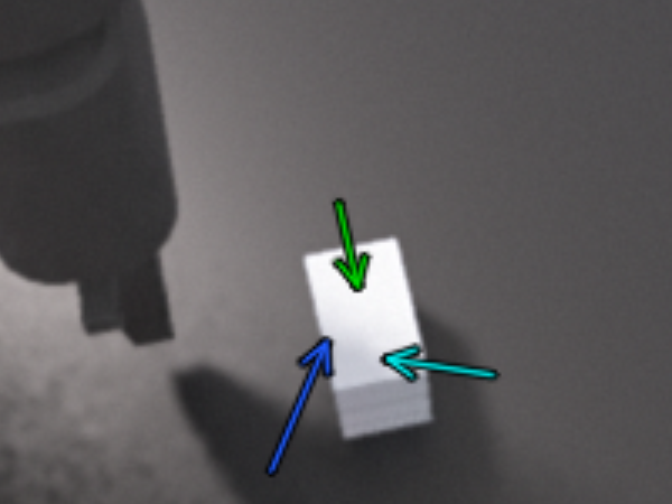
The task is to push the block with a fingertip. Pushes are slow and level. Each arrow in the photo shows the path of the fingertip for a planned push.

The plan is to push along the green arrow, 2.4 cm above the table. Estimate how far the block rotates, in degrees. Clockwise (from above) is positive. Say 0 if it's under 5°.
0
